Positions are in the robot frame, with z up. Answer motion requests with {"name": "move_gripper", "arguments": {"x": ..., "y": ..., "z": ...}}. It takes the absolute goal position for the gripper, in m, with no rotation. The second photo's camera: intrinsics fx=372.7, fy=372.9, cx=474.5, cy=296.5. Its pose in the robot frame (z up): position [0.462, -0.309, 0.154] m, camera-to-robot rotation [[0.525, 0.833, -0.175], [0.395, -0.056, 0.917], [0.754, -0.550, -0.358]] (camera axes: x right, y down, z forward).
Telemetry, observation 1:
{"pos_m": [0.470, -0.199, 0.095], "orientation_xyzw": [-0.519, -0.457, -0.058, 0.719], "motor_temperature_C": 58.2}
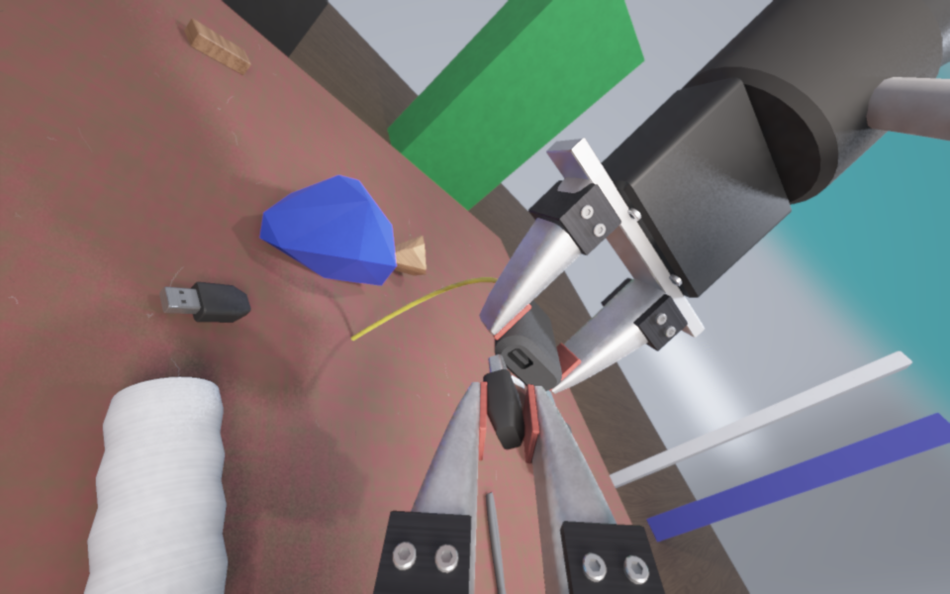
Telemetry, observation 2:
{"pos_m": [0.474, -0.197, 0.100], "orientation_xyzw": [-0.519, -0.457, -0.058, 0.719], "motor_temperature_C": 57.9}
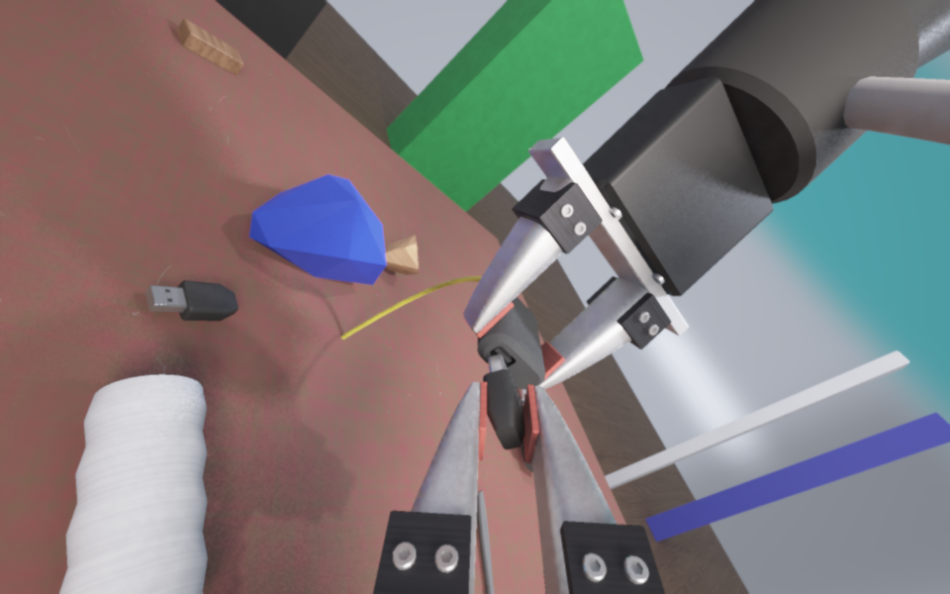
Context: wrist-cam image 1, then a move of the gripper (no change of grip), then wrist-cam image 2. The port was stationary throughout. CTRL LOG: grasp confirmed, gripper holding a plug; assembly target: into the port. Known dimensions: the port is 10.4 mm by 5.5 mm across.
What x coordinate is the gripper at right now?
0.474 m
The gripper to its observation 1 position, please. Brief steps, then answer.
Now at [0.474, -0.197, 0.100]
Move by [-0.004, -0.002, -0.005]
x: 0.474 - 0.004 = 0.470
y: -0.197 - 0.002 = -0.199
z: 0.100 - 0.005 = 0.095
Final answer: {"name": "move_gripper", "arguments": {"x": 0.470, "y": -0.199, "z": 0.095}}
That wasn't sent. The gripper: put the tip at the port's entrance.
{"name": "move_gripper", "arguments": {"x": 0.472, "y": -0.196, "z": 0.103}}
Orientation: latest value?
[-0.519, -0.457, -0.058, 0.719]
